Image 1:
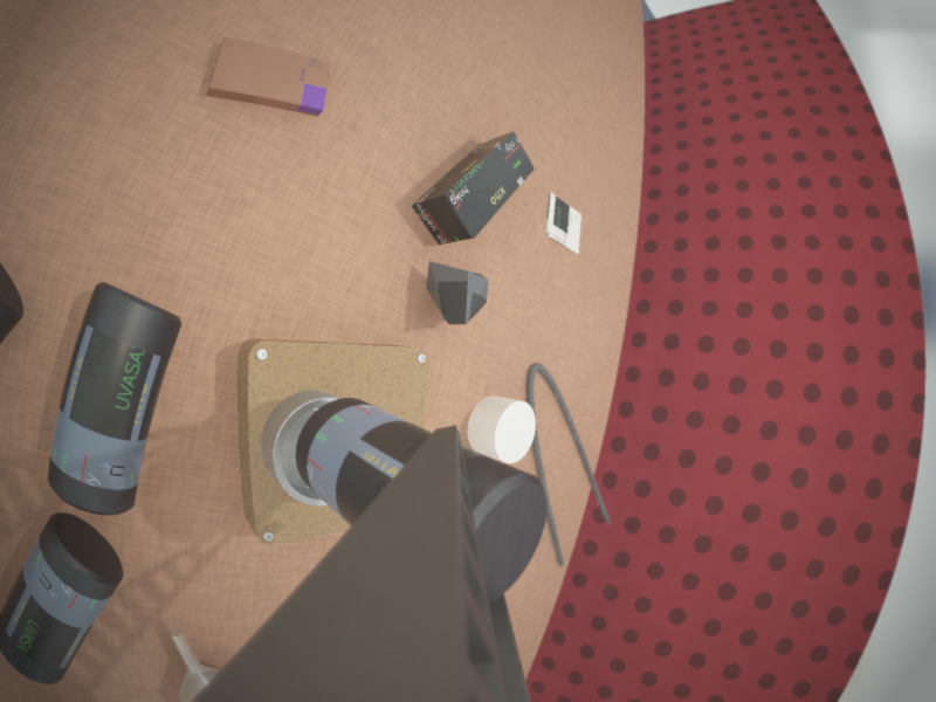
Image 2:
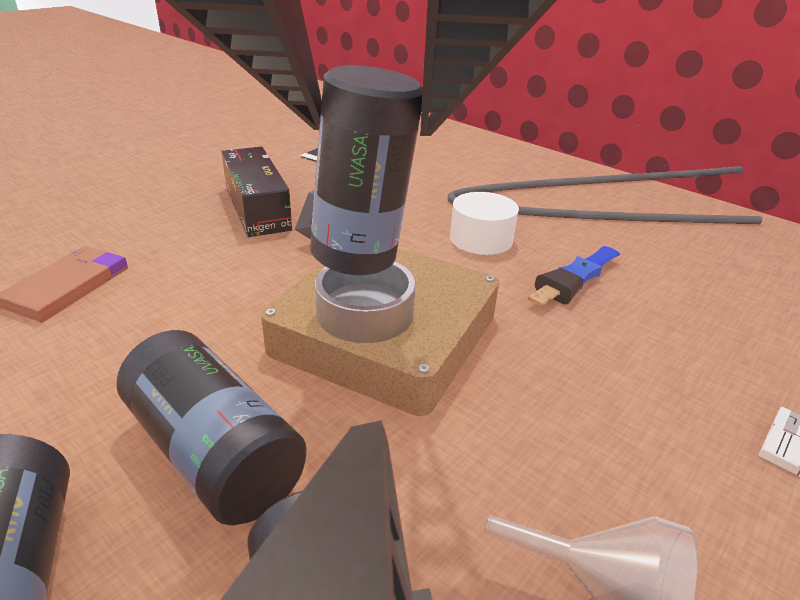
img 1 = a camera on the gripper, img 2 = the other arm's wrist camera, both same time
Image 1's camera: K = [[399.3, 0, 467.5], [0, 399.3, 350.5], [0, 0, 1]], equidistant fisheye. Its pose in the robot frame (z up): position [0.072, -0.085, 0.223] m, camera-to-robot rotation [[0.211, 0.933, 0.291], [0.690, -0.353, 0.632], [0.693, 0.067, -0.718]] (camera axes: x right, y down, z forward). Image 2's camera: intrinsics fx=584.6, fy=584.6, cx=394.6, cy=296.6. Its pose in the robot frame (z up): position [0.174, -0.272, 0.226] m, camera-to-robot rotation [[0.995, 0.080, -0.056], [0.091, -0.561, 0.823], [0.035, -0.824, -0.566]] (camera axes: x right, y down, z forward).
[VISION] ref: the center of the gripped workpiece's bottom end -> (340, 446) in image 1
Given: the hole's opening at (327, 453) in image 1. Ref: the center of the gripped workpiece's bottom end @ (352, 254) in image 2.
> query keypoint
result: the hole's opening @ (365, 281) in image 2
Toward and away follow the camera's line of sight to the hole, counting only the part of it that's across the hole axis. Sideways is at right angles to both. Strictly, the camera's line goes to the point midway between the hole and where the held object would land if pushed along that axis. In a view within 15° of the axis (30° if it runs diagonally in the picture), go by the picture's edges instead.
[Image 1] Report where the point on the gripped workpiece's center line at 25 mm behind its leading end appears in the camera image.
(377, 471)
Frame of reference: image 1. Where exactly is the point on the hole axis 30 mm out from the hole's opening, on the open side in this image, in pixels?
(363, 477)
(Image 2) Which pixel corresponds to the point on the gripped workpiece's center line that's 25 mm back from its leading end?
(359, 205)
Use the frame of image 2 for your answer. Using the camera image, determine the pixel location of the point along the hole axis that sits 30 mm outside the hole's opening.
(365, 224)
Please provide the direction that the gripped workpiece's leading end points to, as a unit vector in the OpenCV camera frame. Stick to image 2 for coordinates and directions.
[-0.15, 0.83, 0.54]
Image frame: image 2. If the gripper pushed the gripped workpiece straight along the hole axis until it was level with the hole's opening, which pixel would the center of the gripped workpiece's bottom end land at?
(353, 277)
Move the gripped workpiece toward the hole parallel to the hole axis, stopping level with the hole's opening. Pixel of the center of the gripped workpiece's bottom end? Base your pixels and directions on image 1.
(327, 438)
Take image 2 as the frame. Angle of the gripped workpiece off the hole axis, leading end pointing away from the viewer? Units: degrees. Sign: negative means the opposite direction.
-0.8
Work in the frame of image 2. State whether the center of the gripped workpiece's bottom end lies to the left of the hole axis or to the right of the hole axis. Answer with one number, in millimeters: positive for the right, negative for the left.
-5.9
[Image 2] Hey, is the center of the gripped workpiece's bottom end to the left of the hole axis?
yes
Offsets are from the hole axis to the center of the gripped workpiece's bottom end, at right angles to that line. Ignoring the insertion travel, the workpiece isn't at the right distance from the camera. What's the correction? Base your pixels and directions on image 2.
Bring it closer to the camera.
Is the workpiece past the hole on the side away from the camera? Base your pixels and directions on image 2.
Yes
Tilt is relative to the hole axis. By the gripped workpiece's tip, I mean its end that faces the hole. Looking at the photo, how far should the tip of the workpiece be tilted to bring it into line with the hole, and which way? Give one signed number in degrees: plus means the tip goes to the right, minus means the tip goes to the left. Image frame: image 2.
6.6°
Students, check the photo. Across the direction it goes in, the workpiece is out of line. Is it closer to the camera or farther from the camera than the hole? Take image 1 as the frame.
Closer
